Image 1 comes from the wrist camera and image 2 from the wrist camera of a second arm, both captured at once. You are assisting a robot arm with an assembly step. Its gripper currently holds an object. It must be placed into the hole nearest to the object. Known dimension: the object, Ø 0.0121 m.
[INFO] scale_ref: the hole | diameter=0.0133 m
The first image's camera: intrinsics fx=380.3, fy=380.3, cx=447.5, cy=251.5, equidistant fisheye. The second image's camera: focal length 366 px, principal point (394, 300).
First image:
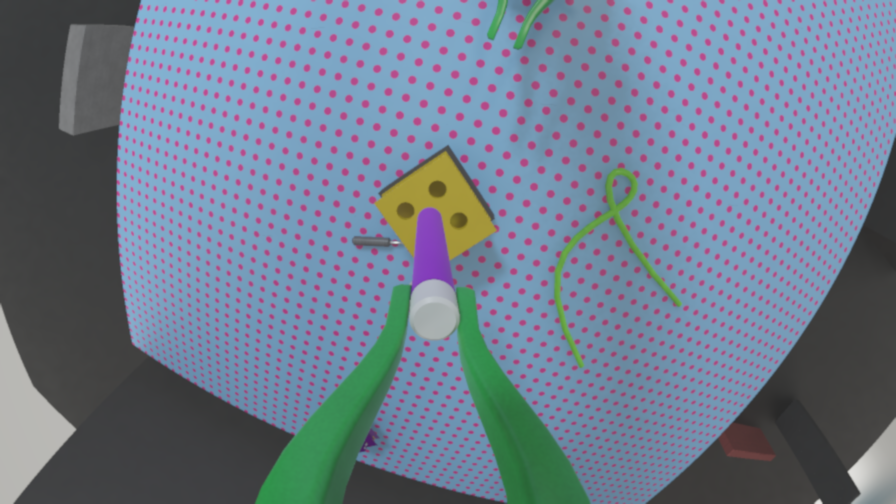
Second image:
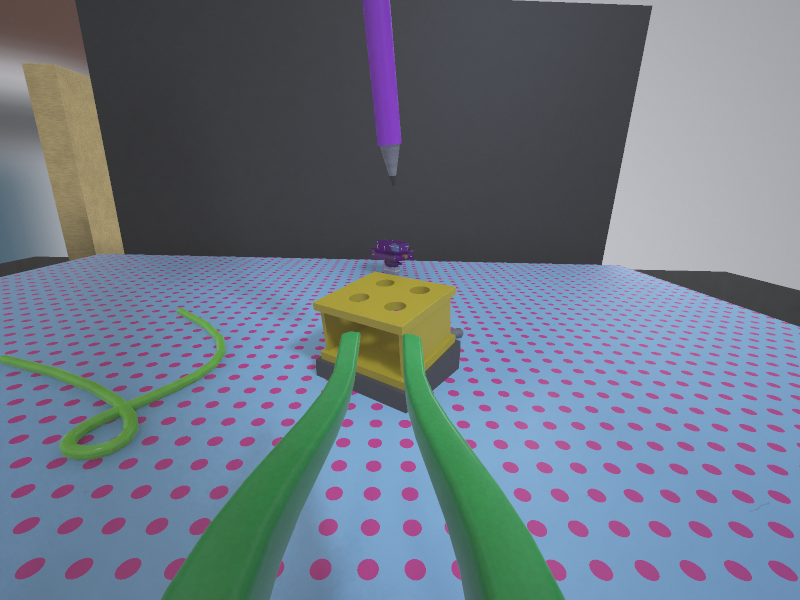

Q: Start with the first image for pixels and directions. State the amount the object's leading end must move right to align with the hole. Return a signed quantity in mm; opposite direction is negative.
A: +3.7

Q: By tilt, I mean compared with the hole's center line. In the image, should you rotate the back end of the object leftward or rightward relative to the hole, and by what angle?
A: Leftward, 2°

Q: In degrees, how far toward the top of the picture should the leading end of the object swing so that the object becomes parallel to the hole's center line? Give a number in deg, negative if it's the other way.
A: 0
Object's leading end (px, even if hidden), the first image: (429, 210)
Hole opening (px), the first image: (437, 189)
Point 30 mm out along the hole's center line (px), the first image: (437, 196)
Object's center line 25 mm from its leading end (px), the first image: (429, 221)
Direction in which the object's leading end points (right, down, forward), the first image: [-0.06, -0.32, 0.95]
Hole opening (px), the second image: (395, 306)
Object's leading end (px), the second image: (393, 185)
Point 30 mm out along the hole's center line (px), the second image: (392, 258)
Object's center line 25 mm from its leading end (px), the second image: (388, 133)
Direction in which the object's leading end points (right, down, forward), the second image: [0.10, 0.90, 0.42]
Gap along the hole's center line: 69.0 mm
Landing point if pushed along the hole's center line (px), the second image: (400, 304)
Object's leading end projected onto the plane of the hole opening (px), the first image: (432, 190)
